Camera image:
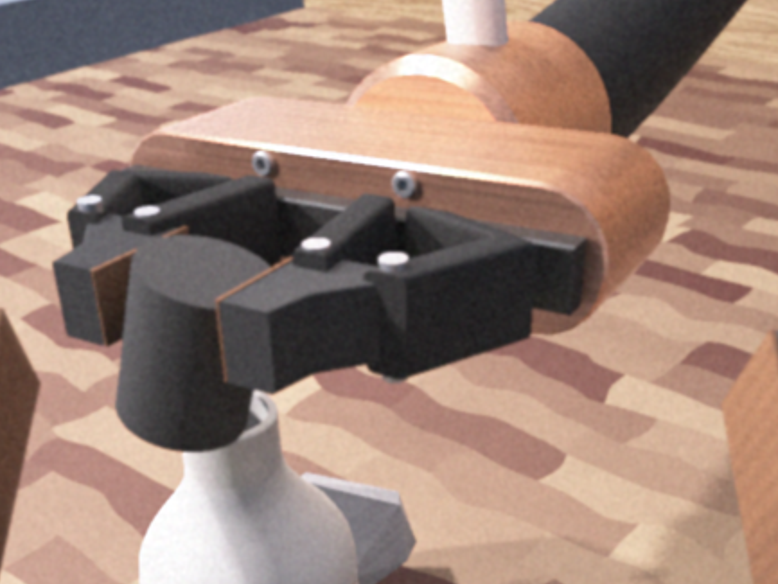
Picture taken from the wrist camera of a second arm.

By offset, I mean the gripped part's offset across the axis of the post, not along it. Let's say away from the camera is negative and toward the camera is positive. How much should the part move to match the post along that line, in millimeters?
-6.3 mm

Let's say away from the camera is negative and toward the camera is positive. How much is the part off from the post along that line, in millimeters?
+6.3 mm

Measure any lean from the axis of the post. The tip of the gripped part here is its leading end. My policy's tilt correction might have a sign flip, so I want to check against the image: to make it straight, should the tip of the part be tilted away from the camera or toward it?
The tip should be tilted toward the camera.

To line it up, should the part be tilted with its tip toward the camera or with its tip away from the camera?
Tilt it 6° with its tip toward the camera.

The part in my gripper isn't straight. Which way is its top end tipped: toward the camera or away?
Toward the camera.

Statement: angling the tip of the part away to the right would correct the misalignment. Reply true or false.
true

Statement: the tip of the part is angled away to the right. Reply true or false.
false

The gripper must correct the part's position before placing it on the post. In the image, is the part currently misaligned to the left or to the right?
To the left

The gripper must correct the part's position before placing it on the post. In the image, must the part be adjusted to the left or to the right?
To the right

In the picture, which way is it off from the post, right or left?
left
